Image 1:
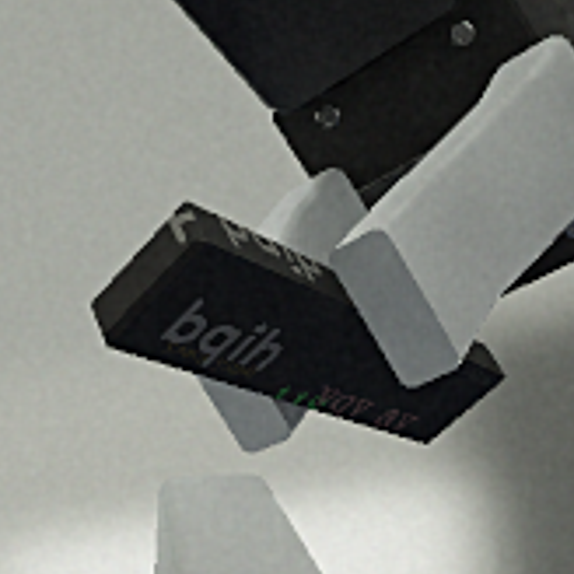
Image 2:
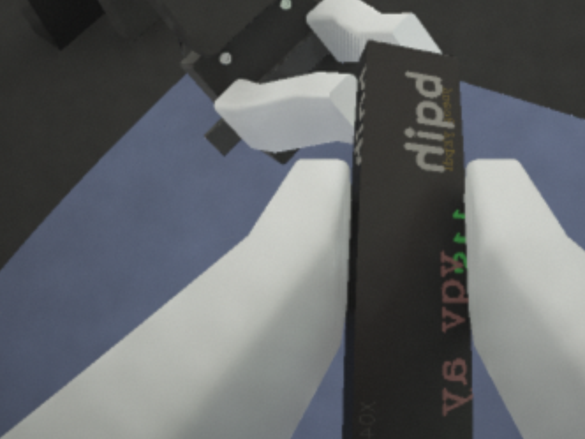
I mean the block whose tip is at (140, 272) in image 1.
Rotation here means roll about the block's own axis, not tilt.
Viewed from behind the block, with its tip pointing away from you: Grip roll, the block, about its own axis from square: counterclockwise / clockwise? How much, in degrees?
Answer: 18.4° clockwise

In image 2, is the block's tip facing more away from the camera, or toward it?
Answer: away

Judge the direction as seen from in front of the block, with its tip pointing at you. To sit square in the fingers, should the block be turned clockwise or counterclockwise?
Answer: clockwise
